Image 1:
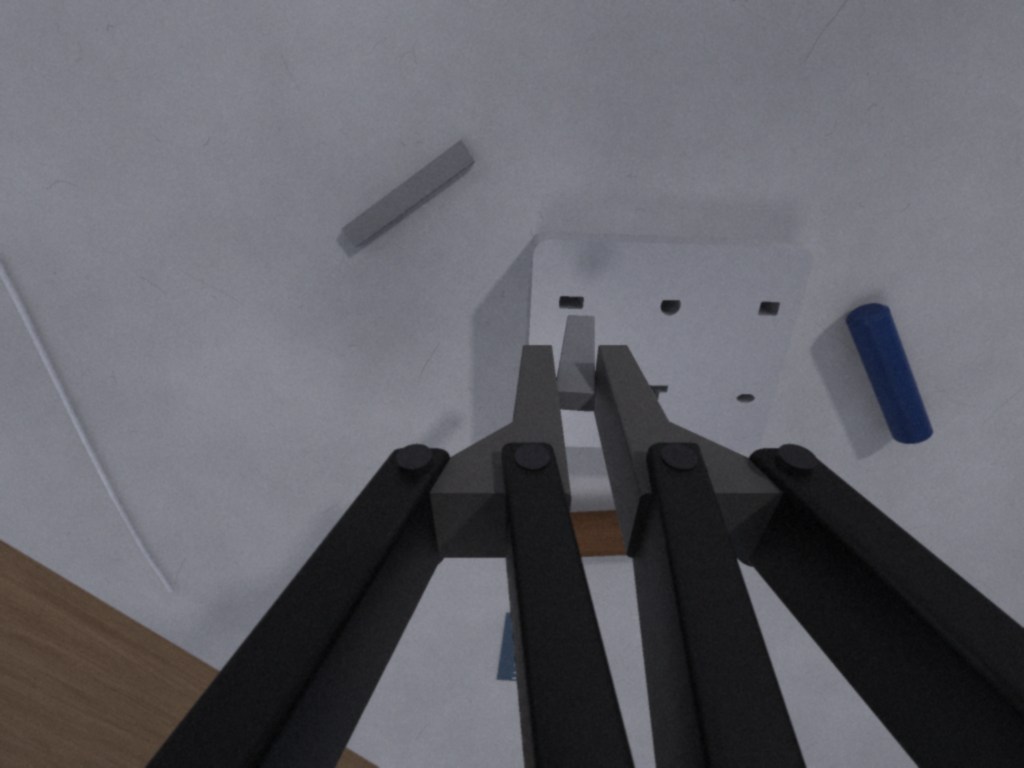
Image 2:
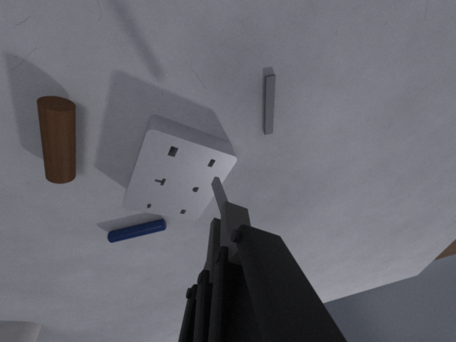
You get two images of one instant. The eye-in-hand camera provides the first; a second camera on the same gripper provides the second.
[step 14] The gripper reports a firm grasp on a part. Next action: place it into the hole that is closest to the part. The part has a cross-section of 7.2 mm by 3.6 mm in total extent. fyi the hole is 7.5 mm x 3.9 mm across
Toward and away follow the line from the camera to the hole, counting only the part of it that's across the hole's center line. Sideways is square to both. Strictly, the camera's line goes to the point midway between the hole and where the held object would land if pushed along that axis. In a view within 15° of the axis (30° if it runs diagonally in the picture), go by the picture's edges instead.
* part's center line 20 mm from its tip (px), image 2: (221, 198)
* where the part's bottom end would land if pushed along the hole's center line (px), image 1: (571, 302)
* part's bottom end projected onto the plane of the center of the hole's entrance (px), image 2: (211, 163)
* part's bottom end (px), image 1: (580, 321)
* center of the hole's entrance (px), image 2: (211, 163)
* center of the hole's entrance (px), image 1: (571, 302)
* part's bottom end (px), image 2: (215, 181)
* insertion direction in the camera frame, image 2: [-0.19, -0.65, 0.74]
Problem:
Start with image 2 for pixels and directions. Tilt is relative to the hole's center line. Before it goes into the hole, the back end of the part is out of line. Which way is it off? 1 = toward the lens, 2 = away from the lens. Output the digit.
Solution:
1
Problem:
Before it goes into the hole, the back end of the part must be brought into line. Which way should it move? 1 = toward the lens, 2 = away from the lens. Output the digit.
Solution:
2
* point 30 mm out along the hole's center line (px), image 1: (586, 332)
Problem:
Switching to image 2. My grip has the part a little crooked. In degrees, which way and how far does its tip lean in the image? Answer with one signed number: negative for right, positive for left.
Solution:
4°
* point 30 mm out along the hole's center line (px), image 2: (217, 190)
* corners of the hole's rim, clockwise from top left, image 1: (559, 295), (584, 296), (583, 309), (558, 308)
